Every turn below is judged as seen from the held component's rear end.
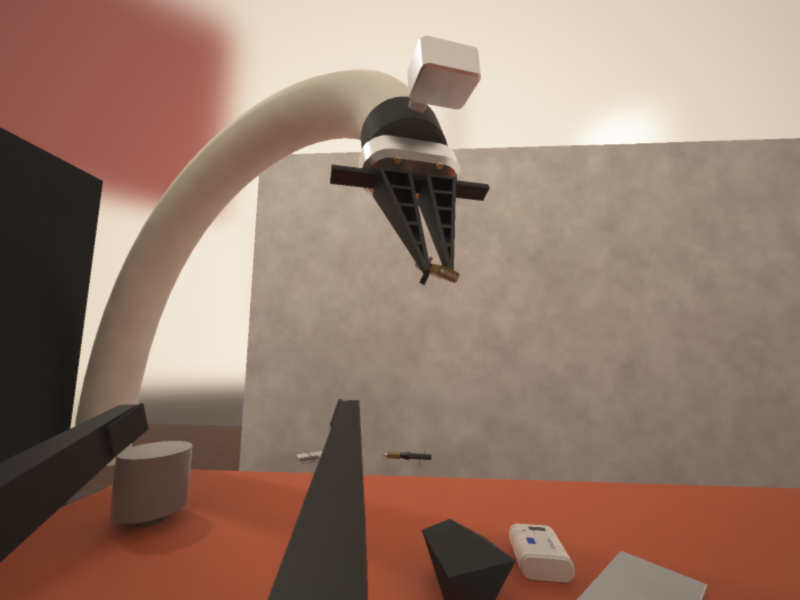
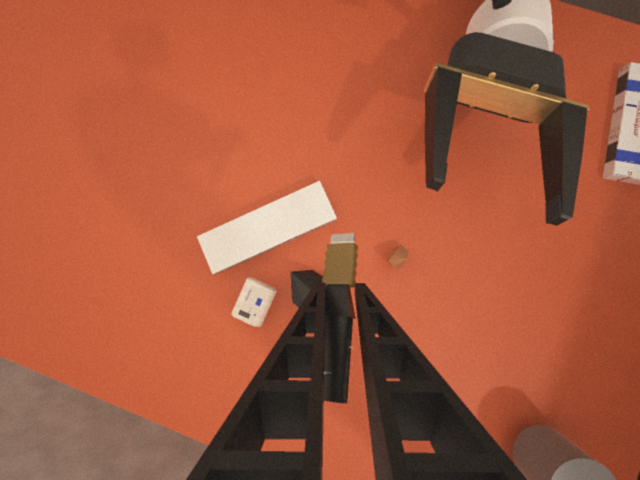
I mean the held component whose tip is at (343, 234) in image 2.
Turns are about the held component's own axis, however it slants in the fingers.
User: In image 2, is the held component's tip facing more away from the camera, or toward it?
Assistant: away

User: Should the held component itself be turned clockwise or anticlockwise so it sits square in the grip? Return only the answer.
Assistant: clockwise

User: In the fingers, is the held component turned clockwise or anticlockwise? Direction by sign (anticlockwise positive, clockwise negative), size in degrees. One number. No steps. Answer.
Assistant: 22
